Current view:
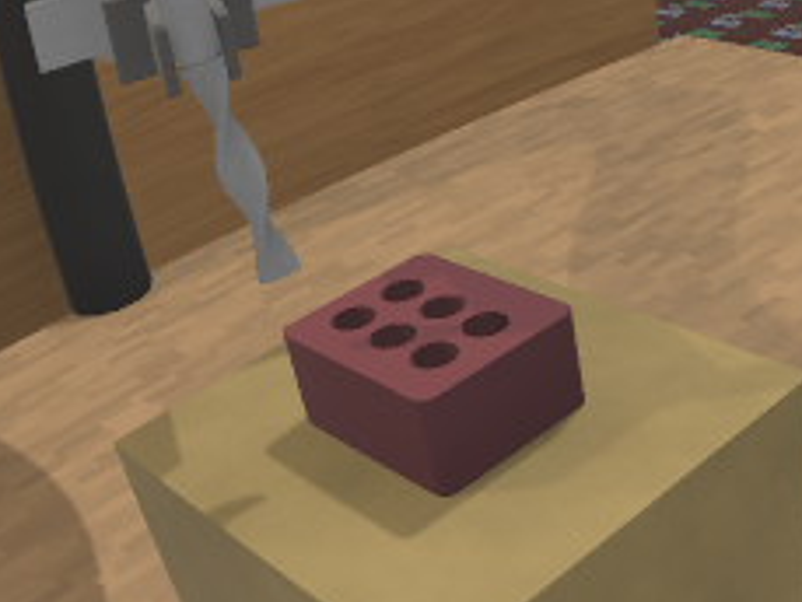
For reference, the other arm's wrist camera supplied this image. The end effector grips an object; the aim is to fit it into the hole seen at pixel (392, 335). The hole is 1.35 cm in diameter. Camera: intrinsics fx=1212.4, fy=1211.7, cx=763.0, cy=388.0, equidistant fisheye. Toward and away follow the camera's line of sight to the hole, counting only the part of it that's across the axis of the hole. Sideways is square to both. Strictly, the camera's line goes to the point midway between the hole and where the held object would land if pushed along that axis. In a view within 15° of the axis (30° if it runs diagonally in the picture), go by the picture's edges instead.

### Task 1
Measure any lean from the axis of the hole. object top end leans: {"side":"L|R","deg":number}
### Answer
{"side":"L","deg":6.6}

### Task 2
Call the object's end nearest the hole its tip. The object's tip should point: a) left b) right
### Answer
a

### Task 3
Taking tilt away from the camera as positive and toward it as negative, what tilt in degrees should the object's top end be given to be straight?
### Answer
-3.2°

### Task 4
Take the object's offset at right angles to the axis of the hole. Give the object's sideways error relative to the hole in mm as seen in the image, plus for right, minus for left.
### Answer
-25.3 mm
